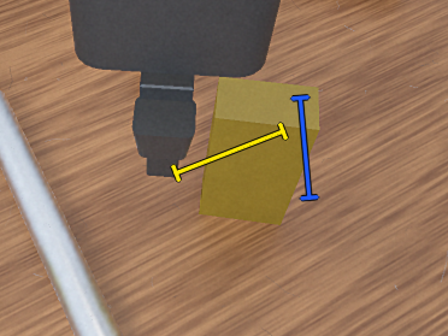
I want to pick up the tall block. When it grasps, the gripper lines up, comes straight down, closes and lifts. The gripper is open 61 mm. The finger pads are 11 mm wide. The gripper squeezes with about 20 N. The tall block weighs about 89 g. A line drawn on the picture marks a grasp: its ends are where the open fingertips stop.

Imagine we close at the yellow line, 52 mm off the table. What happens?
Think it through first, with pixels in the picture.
Open fingertips: (176, 173) and (283, 131)
Way in: a finger hits the tall block at (304, 92).
Answer: A finger hits the tall block on the way in.
